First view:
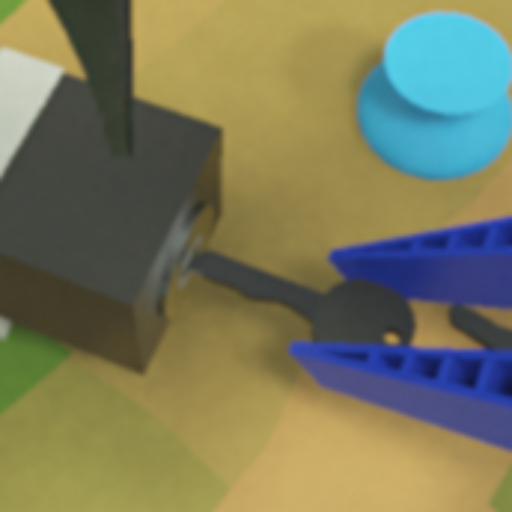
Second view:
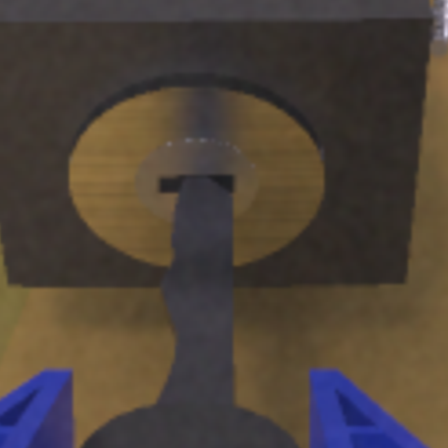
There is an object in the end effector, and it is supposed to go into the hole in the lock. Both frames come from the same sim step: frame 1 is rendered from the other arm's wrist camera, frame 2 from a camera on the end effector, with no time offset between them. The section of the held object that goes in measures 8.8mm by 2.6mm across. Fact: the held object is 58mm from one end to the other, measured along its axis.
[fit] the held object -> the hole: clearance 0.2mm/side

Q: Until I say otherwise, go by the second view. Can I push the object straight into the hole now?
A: Yes. It's lined up and straight, so push it straight in.
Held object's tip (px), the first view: [190, 261]
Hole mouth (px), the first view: [190, 261]
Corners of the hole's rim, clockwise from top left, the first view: [197, 244], [197, 249], [183, 279], [182, 274]
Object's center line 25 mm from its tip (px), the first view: [283, 297]
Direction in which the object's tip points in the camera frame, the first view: [-0.91, -0.34, 0.24]
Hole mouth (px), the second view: [196, 184]
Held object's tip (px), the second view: [196, 184]
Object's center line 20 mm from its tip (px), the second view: [193, 311]
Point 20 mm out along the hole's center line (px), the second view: [193, 310]
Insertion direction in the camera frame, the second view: [-0.01, -0.56, 0.83]
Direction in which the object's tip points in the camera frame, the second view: [-0.01, -0.56, 0.83]
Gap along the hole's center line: 0 mm
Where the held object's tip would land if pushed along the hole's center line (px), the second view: [196, 184]
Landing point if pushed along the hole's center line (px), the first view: [190, 261]
